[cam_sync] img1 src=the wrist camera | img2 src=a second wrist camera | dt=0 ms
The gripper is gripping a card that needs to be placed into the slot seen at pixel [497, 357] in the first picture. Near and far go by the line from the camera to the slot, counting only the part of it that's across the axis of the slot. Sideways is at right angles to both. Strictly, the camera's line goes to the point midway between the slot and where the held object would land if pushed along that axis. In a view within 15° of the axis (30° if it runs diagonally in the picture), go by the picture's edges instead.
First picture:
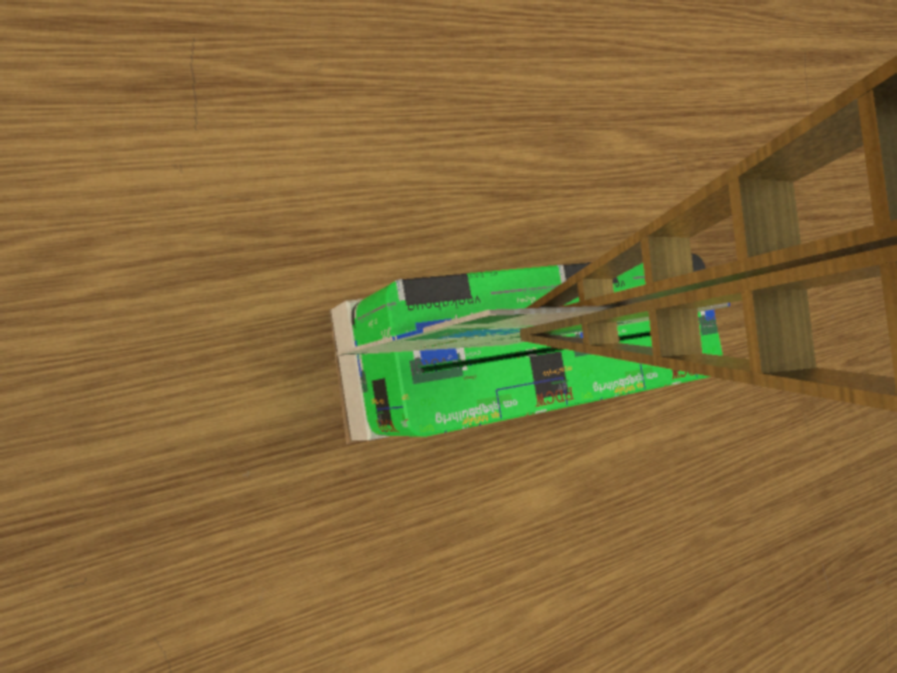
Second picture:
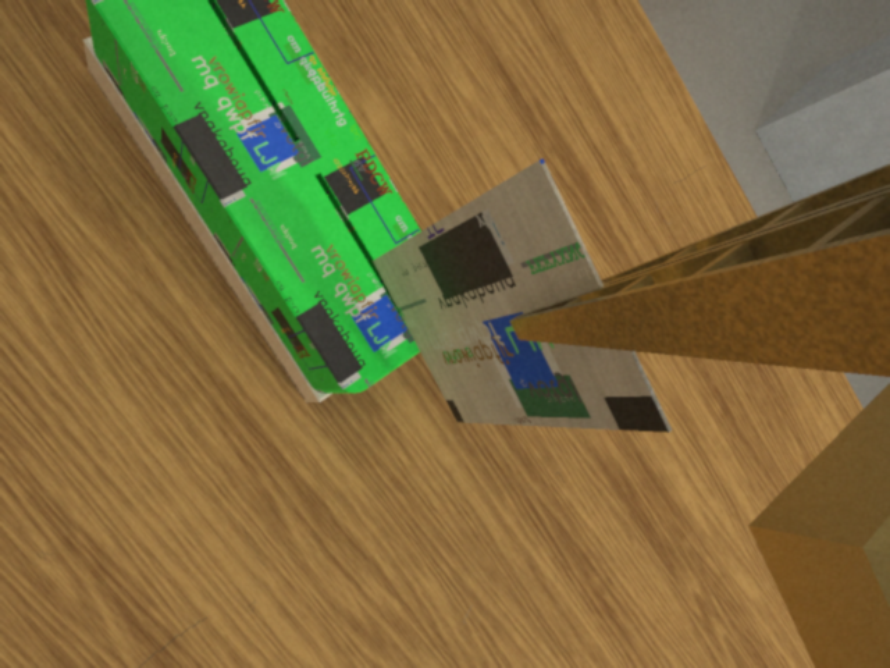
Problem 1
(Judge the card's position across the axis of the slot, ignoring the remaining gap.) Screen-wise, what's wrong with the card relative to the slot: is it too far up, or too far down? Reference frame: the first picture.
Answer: It's too far up on the screen.
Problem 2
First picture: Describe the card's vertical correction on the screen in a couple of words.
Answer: Move it down
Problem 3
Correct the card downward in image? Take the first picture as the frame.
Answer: Yes
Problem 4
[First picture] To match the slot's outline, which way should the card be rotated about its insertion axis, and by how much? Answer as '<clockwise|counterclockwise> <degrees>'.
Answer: counterclockwise 4
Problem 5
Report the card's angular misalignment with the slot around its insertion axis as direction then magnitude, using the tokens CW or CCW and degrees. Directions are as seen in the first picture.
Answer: CW 4
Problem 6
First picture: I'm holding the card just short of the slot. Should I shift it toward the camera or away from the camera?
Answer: I should shift it away from the camera.
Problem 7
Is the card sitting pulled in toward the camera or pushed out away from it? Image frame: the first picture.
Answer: Pulled in toward the camera, 29.7 mm.
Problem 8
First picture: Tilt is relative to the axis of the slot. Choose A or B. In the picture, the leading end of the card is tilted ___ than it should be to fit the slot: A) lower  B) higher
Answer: B
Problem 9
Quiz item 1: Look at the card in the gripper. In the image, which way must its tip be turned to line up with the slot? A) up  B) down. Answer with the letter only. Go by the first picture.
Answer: B
